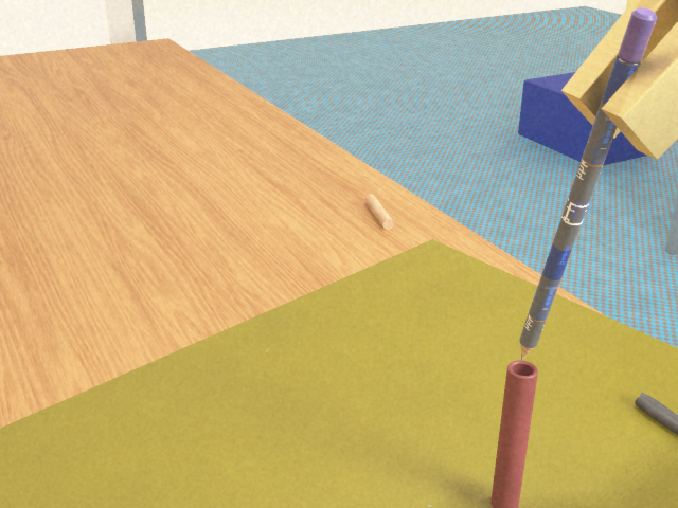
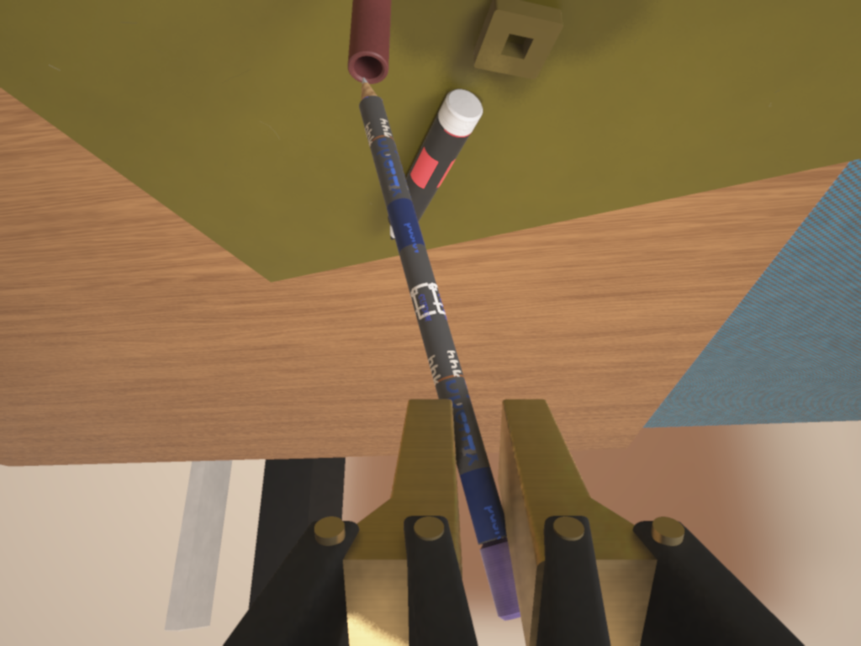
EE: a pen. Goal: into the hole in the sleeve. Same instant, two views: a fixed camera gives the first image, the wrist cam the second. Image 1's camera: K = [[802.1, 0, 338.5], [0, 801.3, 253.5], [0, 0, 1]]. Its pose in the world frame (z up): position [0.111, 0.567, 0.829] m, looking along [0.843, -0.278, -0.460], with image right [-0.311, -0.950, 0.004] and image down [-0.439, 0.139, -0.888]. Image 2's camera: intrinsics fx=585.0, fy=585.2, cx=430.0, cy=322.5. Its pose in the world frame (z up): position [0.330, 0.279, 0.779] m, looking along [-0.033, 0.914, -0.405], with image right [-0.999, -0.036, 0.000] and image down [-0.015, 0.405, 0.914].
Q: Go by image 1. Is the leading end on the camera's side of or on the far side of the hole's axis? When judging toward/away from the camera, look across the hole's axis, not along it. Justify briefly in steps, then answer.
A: Image 1: leading end at (522, 359), hole at (522, 368)
Image 2: leading end at (363, 78), hole at (368, 69)
Let g be the gap along the axis, d the offset away from image 1's camera, and s the offset to the right in image 1
s ≈ -0.8 mm
In image 1 it looks 3.6 mm out along the axis: 0.82 g + 0.57 d = 3.6
In image 2 it looks -1.2 mm across the axis (right is positive): -0.89 d + 0.46 s = -1.2
Solving: g = 3.7 mm, d = 0.9 mm
Final answer: Far side
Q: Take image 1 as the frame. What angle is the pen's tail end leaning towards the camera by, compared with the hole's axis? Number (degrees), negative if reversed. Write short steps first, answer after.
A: If it were straight, the pen would be seen about 56° from end-on
It's seen about 45° from end-on
Its tail end leans 56 - 45 = 11° towards the camera, so its leading end points away from the camera
Final answer: +11
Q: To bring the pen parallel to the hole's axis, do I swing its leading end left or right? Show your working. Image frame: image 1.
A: Leading end at (522, 359)
50 mm back along its center line: (554, 269)
If it were straight, that would be at (536, 250)
The difference has a component of 19.7 px right
At about 2.76 px/mm, that's 19.7 / 2.76 = 7.1 mm
Its tail end leans asin(7.1 / 50) = 8° that way, so its leading end points left
Final answer: Right
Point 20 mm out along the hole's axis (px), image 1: (528, 327)
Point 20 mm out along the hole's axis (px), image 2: (365, 120)
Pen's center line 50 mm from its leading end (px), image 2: (401, 213)
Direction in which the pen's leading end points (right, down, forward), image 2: [-0.25, -0.89, 0.39]
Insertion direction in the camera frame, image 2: [0.00, -0.91, 0.41]
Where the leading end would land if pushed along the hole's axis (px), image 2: (364, 69)
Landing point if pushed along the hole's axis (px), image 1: (521, 366)
